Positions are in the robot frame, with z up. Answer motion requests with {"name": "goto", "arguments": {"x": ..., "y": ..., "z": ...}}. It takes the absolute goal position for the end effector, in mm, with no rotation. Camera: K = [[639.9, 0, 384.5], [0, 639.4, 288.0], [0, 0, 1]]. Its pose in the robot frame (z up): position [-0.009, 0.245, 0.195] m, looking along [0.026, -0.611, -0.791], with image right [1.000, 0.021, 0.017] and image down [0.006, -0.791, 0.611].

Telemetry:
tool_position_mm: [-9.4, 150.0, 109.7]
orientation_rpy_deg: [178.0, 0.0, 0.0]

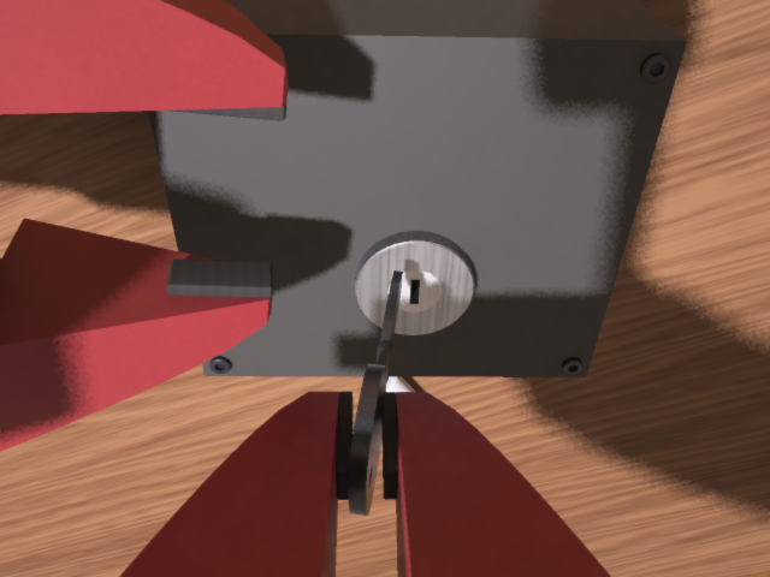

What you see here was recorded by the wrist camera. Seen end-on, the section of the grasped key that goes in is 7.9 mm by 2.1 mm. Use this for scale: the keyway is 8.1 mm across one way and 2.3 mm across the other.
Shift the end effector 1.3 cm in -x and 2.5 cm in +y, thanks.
{"name": "goto", "arguments": {"x": -22.4, "y": 175.0, "z": 109.7}}

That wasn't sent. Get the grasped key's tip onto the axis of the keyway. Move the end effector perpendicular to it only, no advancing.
{"name": "goto", "arguments": {"x": -4.4, "y": 138.0, "z": 109.7}}
